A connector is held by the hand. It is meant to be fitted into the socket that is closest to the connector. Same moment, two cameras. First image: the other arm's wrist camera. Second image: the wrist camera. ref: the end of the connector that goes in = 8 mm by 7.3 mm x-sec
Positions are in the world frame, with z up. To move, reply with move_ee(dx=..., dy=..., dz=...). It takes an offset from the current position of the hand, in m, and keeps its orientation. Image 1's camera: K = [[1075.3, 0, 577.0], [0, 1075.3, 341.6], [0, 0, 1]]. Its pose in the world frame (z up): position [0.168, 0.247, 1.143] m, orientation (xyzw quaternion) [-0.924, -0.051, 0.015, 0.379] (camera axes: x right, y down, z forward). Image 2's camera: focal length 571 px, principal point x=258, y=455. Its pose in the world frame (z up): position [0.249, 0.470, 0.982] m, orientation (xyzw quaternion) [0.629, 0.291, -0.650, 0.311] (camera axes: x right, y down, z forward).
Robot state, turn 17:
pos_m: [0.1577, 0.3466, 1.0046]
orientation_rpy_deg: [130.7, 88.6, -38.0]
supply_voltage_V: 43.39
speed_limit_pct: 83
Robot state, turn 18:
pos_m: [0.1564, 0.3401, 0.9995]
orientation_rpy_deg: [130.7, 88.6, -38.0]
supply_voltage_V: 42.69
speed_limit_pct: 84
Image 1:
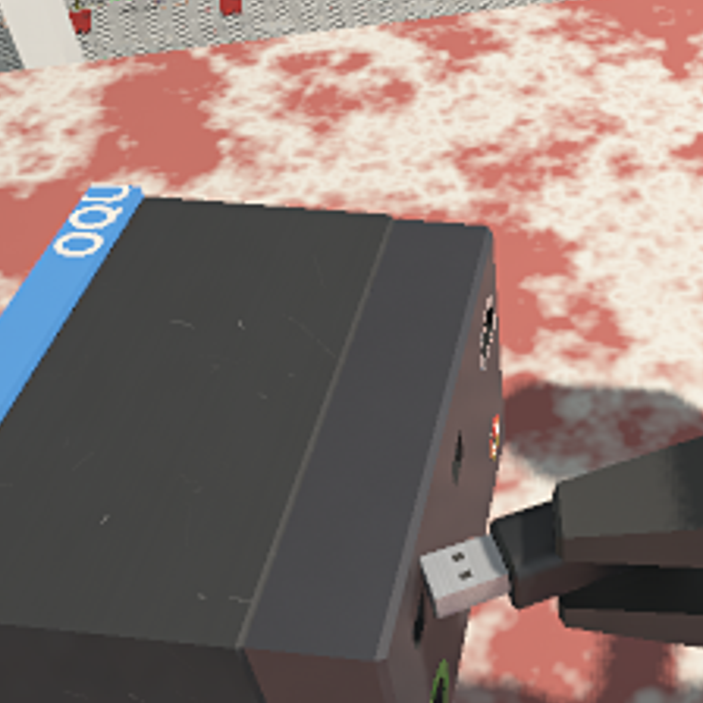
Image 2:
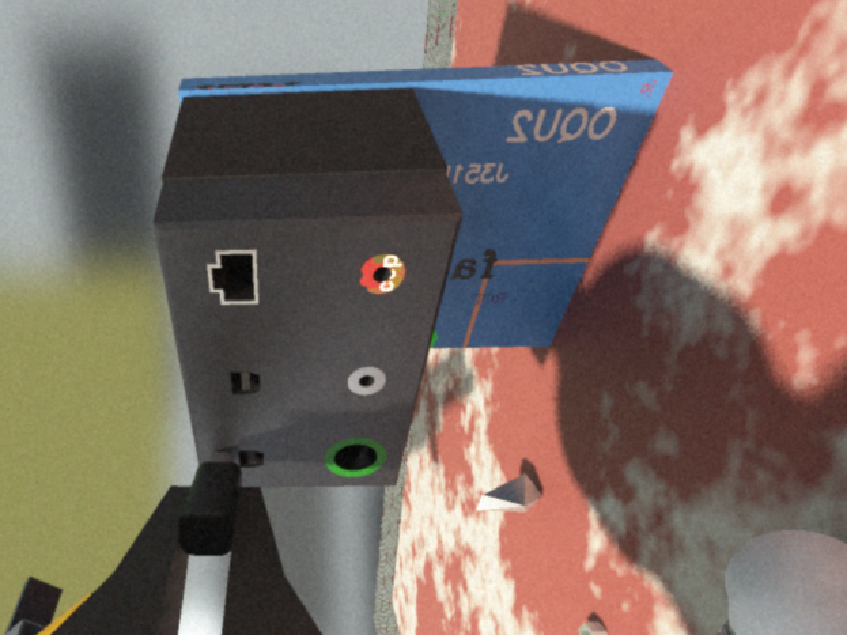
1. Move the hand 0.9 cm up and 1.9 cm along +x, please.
move_ee(dx=0.0190, dy=0.0000, dz=0.0090)
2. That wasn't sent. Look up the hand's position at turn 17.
[0.1577, 0.3466, 1.0046]
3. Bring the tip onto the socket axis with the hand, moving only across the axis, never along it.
move_ee(dx=0.0000, dy=-0.0004, dz=-0.0085)
